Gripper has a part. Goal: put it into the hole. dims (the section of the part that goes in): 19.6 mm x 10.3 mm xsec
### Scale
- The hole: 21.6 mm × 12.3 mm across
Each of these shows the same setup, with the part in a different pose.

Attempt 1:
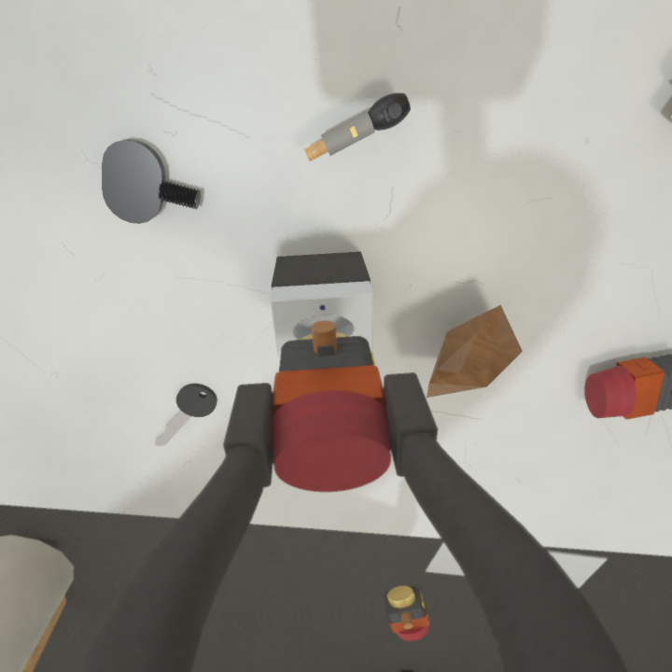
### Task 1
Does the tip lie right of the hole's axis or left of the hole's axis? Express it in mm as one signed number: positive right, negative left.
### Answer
0.0
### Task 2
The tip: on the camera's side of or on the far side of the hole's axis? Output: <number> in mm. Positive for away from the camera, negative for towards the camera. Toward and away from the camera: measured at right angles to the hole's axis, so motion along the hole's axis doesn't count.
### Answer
0.0
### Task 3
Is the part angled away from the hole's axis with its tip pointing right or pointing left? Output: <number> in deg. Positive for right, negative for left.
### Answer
0.0
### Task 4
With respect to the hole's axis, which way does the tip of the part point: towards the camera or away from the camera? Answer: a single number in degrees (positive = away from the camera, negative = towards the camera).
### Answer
0.0
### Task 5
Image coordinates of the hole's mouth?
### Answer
[324, 330]

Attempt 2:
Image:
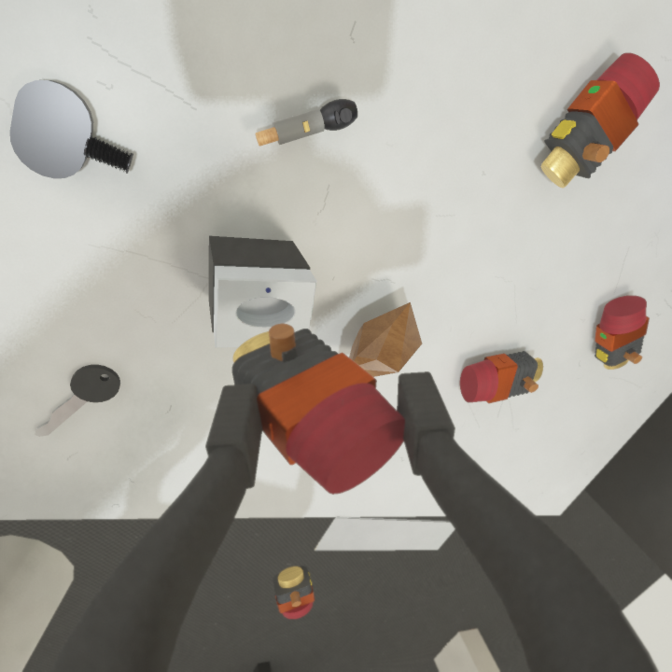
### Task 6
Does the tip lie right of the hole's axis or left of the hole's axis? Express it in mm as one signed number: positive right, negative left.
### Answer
-5.6
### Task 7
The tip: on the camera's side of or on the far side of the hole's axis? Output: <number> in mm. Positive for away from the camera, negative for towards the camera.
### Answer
-1.8
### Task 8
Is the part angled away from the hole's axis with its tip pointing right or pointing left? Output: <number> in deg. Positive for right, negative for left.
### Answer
-20.0
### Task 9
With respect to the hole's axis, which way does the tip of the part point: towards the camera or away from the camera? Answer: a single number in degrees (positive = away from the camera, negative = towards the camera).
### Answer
-7.6
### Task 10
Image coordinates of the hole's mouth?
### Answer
[266, 312]
